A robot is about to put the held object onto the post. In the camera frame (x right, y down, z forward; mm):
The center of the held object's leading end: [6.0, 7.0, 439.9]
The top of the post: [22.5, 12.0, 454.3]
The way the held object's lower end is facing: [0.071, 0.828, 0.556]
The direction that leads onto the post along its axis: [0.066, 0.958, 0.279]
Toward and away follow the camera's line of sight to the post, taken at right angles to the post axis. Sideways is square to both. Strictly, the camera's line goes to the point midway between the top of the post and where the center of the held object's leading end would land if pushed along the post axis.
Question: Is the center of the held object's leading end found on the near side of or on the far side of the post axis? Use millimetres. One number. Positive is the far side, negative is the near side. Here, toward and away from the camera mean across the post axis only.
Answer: -12.7
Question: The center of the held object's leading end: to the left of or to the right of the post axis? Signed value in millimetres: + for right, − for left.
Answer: -15.7
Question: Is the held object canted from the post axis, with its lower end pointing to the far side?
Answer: Yes
